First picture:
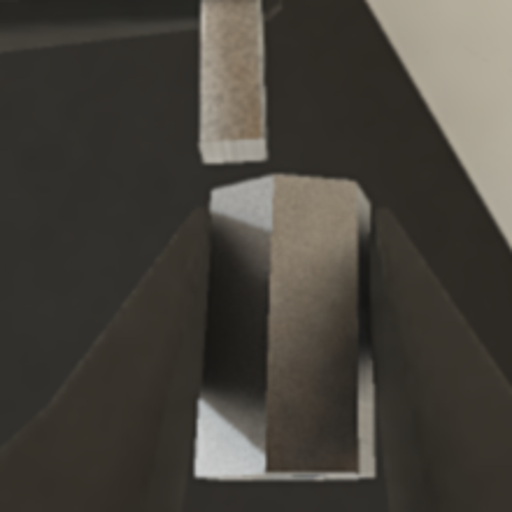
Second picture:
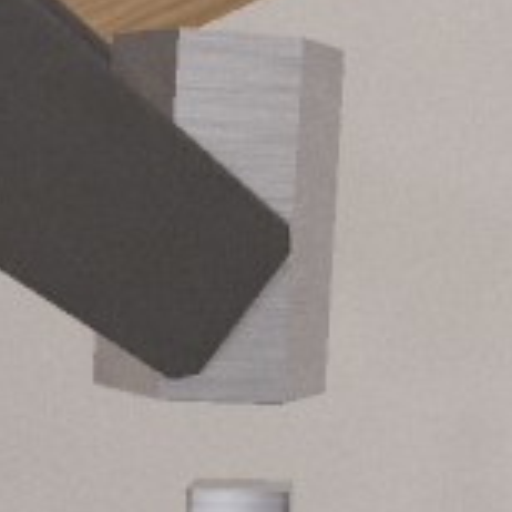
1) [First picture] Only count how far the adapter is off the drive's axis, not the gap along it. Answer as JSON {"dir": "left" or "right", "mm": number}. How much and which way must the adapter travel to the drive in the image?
{"dir": "left", "mm": 8}
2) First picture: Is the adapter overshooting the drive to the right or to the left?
right
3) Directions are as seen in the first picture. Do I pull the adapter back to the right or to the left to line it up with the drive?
left
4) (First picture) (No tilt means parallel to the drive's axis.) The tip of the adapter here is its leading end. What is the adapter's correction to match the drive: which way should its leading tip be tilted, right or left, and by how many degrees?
Left, 4 degrees
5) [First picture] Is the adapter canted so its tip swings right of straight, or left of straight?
Right
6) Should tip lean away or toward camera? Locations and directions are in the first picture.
away
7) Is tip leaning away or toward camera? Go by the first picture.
toward
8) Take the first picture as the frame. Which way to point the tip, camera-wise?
Away from the camera.
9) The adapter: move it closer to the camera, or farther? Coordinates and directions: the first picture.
Farther
